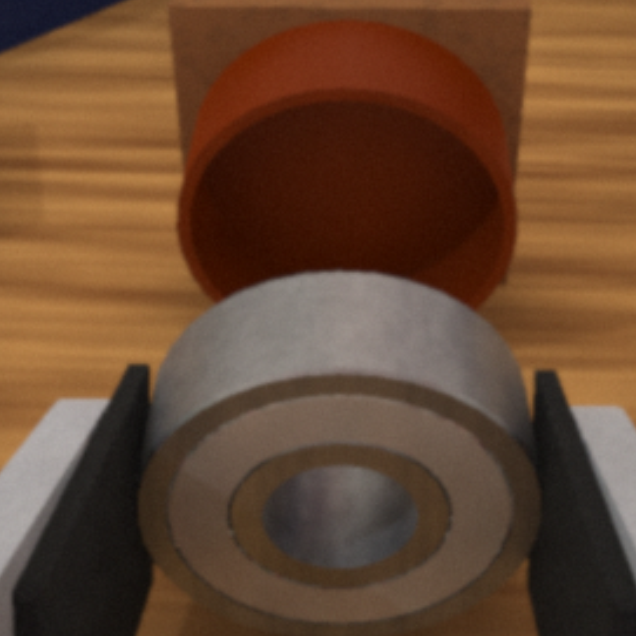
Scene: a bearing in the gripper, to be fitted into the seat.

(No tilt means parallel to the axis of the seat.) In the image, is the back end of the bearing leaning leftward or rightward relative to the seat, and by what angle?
Rightward, 2°
